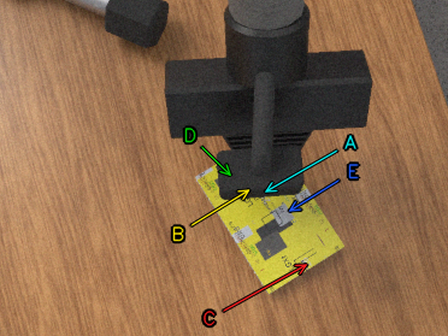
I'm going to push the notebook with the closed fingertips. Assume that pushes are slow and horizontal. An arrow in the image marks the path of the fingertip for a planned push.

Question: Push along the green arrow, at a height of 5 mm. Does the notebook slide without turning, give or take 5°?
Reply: Yes.
